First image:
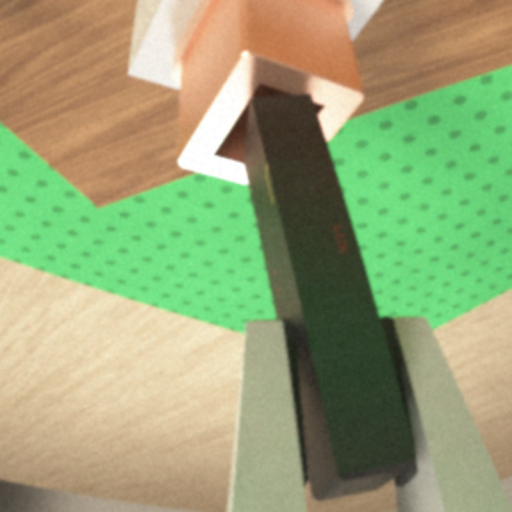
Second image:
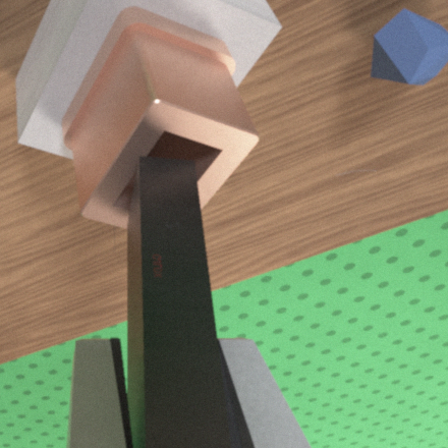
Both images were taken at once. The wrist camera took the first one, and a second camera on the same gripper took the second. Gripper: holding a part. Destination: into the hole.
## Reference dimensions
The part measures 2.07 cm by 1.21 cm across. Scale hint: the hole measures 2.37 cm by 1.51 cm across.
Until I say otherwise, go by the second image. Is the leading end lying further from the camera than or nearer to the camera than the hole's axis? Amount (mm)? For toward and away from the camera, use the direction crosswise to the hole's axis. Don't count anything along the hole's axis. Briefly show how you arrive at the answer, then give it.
The second image: leading end at (159,191), hole at (165,178)
The first image: leading end at (274,127), hole at (266,131)
Let g be the gap along the axis, d the offset away from the second image's camera, and s the offset to the right in the second image
s ≈ -2.2 mm
In the second image it looks 2.5 mm out along the axis: 0.69 g + 0.72 d + 0.01 s = 2.5
In the first image it looks -0.8 mm out along the axis: 0.74 g - 0.66 d + 0.14 s = -0.8
Solving: g = 1.3 mm, d = 2.2 mm
Answer: 2.2 mm further
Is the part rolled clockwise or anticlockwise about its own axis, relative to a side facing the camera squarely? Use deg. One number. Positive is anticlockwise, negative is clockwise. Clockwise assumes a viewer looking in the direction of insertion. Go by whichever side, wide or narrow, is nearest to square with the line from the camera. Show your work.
Across its leading end, its midline runs from (136,190) to (181,193)
Square to the camera, that would run from (136,193) to (182,190)
So it's rolled about 12° clockwise
Answer: -12
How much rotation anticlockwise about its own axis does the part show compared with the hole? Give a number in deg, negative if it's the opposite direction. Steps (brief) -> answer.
Across its leading end, its midline runs from (136,190) to (181,193)
Matched to the hole, that would run from (139,183) to (178,199)
So it's rolled about 22° anticlockwise
Answer: 22
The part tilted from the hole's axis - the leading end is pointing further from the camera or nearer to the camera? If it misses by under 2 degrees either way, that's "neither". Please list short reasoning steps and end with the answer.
If it were straight, the part would be seen about 45° from end-on
It's seen about 40° from end-on
Its rear end leans 45 - 40 = 5° nearer to the camera, so its leading end points further from the camera
Answer: Further
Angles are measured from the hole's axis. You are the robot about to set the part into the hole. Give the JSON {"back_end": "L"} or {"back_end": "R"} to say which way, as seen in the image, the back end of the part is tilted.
{"back_end": "L"}
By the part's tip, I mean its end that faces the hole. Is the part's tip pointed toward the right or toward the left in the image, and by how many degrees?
Toward the right, 7°
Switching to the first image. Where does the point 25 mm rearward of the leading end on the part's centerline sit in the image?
(301,230)
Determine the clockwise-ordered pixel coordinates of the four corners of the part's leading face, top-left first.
(253,97), (305,93), (293,153), (246,157)
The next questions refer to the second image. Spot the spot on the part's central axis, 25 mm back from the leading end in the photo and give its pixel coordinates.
(163,270)
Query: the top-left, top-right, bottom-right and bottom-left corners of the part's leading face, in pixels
(142,157), (189,160), (174,223), (131,220)
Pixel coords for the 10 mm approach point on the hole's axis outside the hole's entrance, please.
(174,209)
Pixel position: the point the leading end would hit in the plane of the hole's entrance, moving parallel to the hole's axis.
(158,188)
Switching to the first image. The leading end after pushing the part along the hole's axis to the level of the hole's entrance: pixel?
(274,122)
